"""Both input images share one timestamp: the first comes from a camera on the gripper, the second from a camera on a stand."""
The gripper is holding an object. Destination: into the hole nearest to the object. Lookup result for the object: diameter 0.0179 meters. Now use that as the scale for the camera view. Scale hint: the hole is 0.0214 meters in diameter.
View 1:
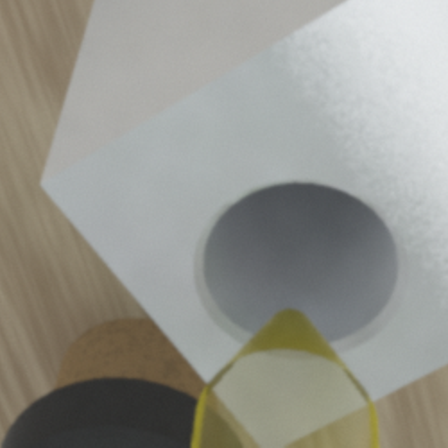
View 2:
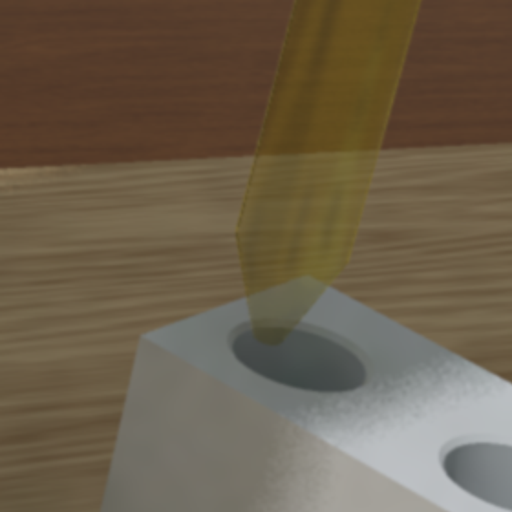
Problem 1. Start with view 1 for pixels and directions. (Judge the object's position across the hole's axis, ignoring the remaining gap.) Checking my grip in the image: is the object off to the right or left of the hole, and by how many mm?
Left, 1.2 mm
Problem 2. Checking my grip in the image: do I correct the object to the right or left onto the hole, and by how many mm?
Right, 1.2 mm
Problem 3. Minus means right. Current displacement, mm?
1.2 mm
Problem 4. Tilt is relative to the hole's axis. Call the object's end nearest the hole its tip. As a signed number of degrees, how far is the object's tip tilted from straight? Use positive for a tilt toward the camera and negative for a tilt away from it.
-1.9°
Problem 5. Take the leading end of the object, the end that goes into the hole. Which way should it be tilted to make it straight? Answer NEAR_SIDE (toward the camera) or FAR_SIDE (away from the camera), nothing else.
NEAR_SIDE
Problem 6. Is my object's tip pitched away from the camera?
Yes.
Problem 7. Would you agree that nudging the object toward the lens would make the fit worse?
No
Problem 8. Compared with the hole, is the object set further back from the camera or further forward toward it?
Further back
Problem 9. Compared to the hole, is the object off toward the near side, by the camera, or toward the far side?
Toward the far side, 5.7 mm.
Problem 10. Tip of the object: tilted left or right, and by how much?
Right by 2.0°
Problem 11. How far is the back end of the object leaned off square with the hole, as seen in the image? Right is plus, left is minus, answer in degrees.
-2.0°
